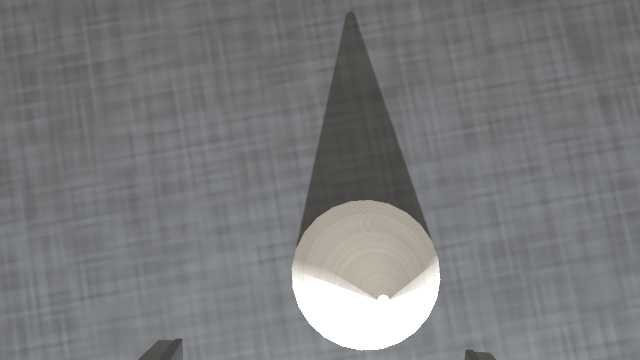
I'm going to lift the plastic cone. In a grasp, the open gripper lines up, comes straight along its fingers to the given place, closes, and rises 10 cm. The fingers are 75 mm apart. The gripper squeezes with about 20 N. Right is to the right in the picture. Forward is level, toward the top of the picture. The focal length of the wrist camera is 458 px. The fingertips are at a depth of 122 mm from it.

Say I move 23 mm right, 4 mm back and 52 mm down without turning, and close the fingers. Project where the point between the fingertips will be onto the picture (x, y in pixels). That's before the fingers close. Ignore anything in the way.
(384, 324)

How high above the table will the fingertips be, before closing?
32 mm

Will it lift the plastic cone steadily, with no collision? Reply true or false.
false

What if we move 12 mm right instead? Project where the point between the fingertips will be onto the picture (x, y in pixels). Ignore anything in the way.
(369, 356)

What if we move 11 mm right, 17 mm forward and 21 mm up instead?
(371, 306)
